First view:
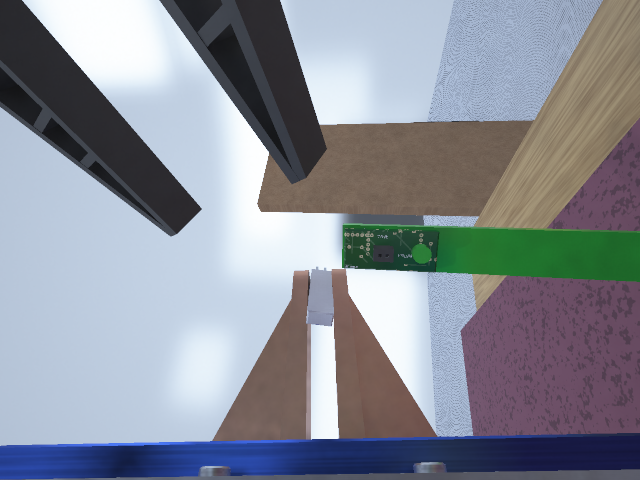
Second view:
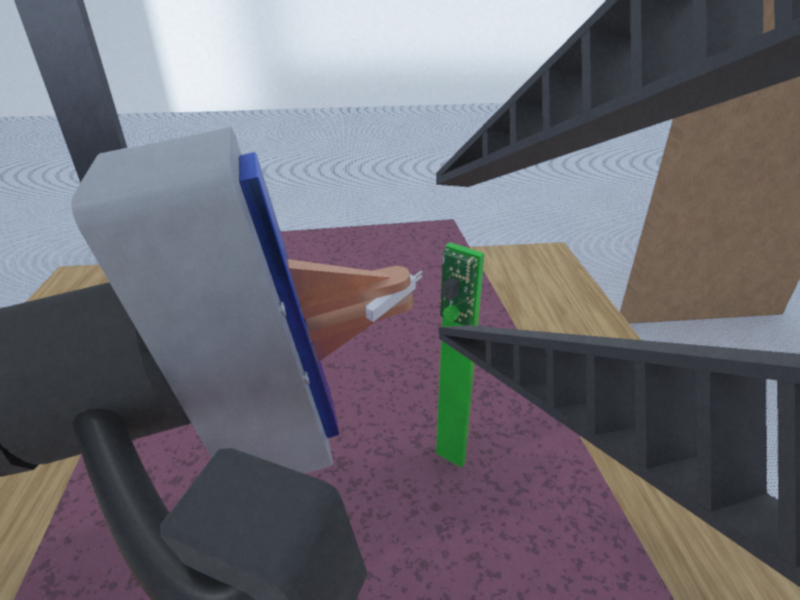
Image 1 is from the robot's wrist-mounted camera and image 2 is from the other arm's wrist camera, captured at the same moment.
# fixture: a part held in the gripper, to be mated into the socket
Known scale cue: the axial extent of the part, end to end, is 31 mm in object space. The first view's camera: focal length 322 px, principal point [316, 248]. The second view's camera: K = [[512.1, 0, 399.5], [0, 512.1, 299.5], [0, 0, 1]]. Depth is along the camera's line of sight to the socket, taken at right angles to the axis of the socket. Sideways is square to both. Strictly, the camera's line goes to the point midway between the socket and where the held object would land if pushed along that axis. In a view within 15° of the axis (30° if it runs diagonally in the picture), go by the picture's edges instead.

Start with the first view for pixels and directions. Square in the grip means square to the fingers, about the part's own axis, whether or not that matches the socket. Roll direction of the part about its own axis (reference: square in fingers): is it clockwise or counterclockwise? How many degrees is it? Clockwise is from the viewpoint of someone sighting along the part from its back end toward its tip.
Hard to tell from this view: probably between 30° clockwise and 2° clockwise. I'd look again from closer, or from another side.
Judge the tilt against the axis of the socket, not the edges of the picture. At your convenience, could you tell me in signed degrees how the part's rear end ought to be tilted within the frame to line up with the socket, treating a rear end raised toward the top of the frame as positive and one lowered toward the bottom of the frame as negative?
+5°
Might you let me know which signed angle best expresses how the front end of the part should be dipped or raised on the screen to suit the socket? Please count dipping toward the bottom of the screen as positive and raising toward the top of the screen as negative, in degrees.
+5°
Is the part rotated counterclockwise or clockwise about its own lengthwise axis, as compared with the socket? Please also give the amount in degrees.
Unclear from this view: somewhere between 25° clockwise and 3° counterclockwise. A closer look or another angle would help.
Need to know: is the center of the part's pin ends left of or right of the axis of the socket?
Left
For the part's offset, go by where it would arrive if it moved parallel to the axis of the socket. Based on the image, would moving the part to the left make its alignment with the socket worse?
Yes
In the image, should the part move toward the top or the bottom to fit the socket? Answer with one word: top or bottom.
bottom
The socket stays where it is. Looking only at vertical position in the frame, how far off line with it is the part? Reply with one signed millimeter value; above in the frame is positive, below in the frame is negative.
+1.0 mm
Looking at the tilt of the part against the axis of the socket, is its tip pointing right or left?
Left
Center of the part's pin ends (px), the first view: [321, 267]
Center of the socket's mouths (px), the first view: [383, 255]
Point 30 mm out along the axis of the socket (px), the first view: [387, 281]
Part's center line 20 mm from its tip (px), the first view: [320, 296]
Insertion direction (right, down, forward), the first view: [0.16, -0.23, 0.96]
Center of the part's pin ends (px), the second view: [421, 274]
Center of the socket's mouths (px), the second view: [447, 291]
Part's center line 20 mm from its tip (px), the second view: [388, 299]
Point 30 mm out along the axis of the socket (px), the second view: [409, 322]
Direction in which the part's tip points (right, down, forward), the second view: [0.66, -0.52, 0.54]
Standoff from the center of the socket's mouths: 2.29 cm
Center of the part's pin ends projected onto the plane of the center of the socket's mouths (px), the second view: [451, 252]
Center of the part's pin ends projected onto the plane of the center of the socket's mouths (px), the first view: [329, 251]
